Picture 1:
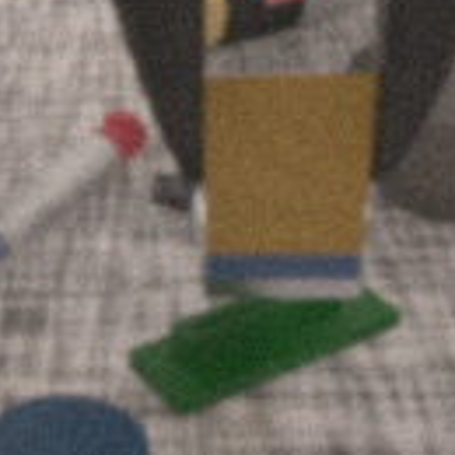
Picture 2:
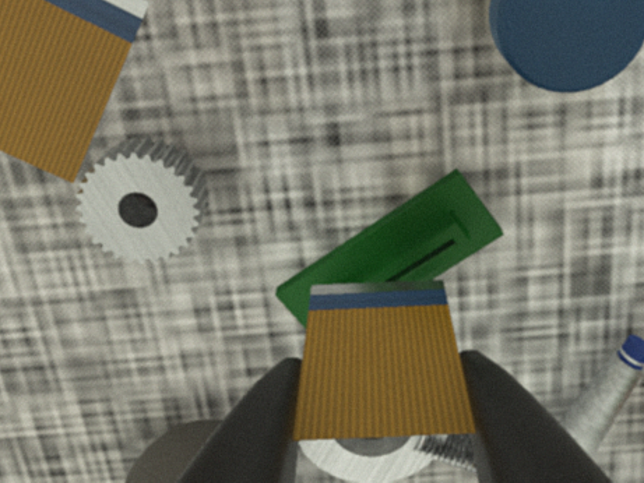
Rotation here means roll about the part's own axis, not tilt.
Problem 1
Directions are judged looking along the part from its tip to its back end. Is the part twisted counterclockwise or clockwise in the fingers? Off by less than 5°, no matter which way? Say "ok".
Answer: ok

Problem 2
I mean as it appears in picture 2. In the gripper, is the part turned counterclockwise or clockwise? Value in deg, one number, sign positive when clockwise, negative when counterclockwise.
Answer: 0
